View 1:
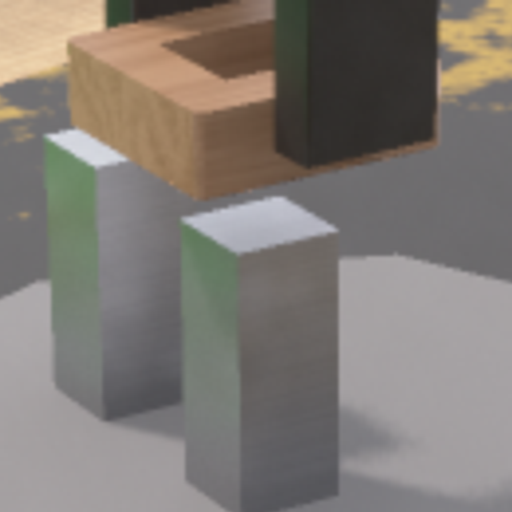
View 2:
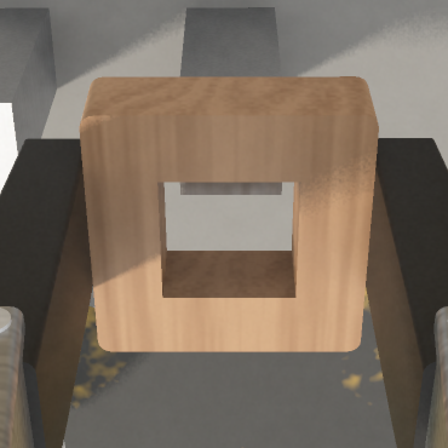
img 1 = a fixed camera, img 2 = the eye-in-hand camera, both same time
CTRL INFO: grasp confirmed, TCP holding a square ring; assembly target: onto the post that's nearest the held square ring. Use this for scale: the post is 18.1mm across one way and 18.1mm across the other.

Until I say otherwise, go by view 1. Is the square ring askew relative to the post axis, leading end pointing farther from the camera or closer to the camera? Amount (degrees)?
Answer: 0 degrees

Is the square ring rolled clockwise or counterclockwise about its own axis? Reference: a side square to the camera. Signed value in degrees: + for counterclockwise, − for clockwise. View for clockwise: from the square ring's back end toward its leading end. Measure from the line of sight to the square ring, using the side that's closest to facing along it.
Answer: +30

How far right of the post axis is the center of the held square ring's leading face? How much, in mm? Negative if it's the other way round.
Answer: -1
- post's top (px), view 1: (259, 224)
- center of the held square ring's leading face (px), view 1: (252, 134)
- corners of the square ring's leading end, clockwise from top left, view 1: (65, 123), (301, 71), (444, 146), (199, 203)
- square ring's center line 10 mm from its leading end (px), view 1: (251, 71)
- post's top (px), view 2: (231, 149)
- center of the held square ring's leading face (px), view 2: (229, 196)
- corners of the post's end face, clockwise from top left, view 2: (177, 102), (284, 102), (281, 194), (180, 194)
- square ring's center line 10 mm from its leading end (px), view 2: (229, 229)
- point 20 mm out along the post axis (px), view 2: (231, 209)
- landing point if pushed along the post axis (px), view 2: (229, 154)
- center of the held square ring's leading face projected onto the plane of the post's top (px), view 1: (253, 225)
